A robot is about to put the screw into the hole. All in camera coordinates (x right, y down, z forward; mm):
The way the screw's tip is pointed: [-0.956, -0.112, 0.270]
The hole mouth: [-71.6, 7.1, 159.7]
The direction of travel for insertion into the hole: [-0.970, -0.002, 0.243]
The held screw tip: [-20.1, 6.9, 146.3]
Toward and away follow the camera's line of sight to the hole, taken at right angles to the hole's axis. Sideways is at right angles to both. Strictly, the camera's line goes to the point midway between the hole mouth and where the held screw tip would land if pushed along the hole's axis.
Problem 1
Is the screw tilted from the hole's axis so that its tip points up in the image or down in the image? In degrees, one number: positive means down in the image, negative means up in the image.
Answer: -6

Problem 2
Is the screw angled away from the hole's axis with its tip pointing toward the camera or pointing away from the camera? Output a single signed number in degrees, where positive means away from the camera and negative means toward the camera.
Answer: 1

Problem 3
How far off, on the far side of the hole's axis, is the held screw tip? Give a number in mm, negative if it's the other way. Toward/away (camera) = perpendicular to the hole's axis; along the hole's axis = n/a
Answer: -0.6
